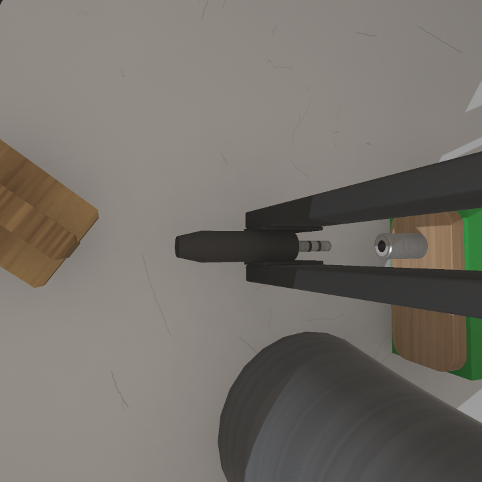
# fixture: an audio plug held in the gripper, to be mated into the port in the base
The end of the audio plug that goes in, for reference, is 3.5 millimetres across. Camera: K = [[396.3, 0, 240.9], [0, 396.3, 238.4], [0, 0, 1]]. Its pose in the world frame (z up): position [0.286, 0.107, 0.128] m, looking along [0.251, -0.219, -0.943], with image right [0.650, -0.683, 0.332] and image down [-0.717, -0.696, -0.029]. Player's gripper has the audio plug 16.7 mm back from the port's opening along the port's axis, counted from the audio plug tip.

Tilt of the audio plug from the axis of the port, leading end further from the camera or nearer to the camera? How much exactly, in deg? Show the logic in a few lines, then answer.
If it were straight, the audio plug would be seen about 58° from end-on
It's seen about 56° from end-on
Its rear end leans 58 - 56 = 2° nearer to the camera, so its leading end points further from the camera
Answer: 2 degrees further

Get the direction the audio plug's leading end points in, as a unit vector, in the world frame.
[0.70, -0.72, -0.04]

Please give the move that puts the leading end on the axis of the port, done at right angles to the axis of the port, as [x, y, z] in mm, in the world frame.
[-0.2, -0.2, 5.0]

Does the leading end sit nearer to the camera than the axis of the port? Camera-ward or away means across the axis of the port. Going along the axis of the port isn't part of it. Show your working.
Leading end at (329, 245), port at (381, 246)
Gap along the axis ≈ 16.7 mm
Pushed straight in, it lands at (372, 245)
Its miss has a component of 9.7 px further from the camera
Scale that way ≈ 1.95 px/mm
Offset = 9.7 / 1.95 = 5.0 mm
Answer: No

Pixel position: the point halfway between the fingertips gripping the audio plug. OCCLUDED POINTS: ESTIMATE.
(271, 246)

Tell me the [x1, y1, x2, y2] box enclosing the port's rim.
[377, 240, 385, 252]

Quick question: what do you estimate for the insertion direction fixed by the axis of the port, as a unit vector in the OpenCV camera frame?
[0.94, 0.00, 0.33]

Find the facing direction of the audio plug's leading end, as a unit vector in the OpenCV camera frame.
[0.93, 0.00, 0.37]

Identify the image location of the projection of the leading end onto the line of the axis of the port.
(338, 246)

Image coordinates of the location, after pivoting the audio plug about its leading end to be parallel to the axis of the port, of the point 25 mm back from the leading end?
(258, 246)
